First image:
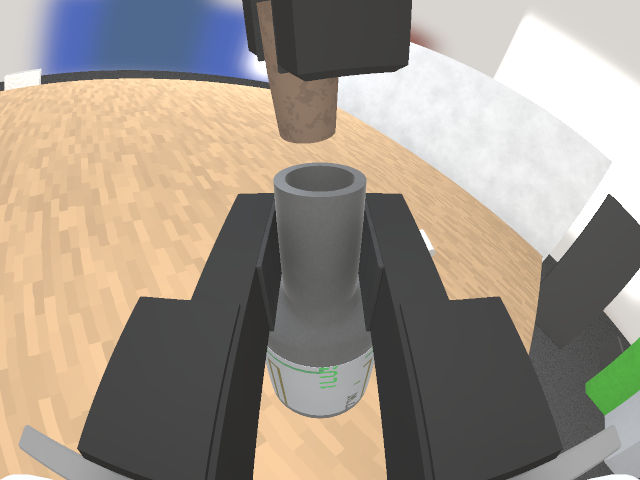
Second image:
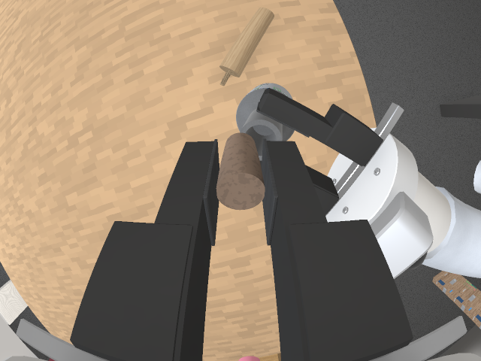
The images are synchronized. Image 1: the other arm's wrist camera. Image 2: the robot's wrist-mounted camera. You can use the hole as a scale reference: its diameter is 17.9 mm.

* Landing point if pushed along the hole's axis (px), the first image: x=308, y=166
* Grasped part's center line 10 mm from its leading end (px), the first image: x=304, y=96

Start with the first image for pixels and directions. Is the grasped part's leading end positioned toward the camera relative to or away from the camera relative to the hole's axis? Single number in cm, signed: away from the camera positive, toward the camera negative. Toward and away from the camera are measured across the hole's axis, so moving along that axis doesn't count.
0.8
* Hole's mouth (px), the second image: x=260, y=140
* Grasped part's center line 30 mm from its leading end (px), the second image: x=240, y=184

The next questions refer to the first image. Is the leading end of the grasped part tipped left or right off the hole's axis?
Right
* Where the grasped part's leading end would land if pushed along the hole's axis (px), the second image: x=243, y=139
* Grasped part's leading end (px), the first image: x=307, y=130
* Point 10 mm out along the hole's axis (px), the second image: x=258, y=147

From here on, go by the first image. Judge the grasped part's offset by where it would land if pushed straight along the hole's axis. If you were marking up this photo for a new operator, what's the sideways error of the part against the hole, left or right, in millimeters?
Left, 3 mm

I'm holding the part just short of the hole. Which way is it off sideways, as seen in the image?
Left.
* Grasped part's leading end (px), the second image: x=240, y=146
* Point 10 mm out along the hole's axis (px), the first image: x=319, y=139

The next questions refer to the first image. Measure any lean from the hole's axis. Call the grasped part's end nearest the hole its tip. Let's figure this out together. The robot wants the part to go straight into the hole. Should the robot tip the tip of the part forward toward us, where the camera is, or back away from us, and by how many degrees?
Forward toward us, 13 degrees.

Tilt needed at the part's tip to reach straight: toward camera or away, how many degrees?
Toward, 13°
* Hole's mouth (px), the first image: x=319, y=177
